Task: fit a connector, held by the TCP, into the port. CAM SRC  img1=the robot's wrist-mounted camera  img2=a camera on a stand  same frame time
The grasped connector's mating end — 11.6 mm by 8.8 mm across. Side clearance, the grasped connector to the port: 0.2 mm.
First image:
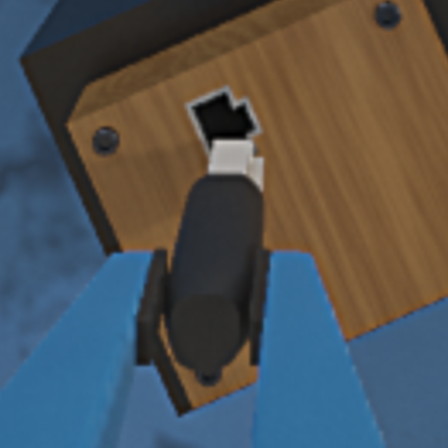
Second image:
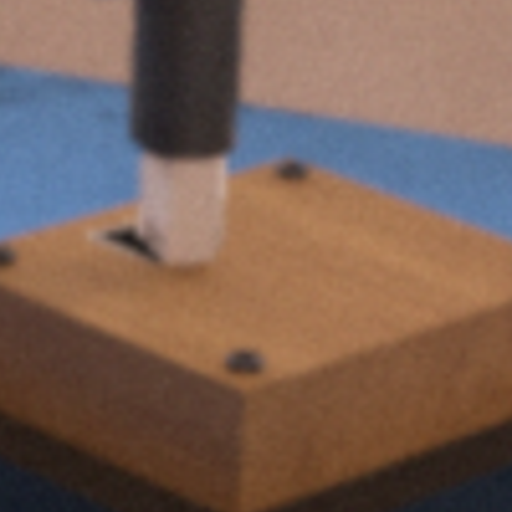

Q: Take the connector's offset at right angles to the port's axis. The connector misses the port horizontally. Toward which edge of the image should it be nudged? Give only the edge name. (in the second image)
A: left
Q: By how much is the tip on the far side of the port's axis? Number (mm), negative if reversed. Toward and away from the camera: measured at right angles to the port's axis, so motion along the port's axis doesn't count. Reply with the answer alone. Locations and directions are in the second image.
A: -5.7
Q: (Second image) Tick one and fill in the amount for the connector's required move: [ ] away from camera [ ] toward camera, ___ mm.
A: Away from camera, 5.7 mm
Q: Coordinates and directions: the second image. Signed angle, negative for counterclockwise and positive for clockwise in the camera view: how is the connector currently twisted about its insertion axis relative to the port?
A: 24°
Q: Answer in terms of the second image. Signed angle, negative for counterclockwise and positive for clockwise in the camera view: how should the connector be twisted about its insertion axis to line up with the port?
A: -24°
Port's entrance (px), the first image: (222, 129)
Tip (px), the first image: (233, 171)
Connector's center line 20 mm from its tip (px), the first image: (222, 229)
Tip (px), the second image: (175, 249)
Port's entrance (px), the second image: (142, 243)
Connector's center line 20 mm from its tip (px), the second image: (183, 108)
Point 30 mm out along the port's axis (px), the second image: (153, 32)
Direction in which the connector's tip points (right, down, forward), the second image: [-0.06, 0.93, 0.35]
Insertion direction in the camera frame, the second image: [-0.06, 0.93, 0.35]
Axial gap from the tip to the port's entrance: 1.5 mm
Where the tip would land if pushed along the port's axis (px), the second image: (175, 260)
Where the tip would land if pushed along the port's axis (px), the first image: (233, 167)
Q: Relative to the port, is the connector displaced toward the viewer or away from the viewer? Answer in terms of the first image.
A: Away from the viewer
